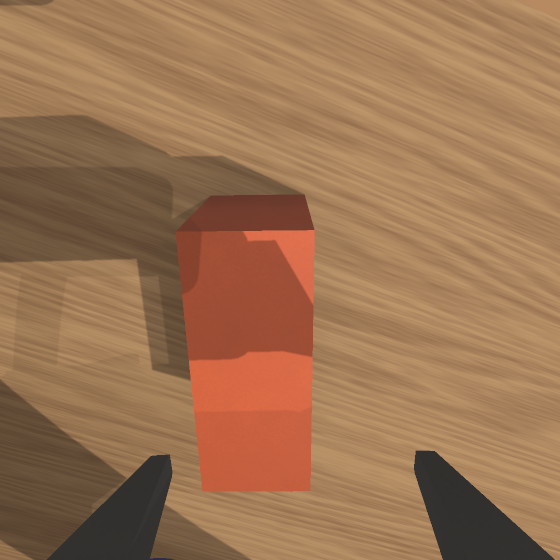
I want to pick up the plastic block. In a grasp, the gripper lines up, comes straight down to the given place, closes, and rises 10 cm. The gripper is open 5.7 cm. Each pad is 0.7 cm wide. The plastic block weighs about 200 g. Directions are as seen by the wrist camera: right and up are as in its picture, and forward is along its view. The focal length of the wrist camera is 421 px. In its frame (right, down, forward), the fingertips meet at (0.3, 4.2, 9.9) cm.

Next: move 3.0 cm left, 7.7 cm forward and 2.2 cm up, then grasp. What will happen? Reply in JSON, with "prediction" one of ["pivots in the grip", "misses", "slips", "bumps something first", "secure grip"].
{"prediction": "bumps something first"}
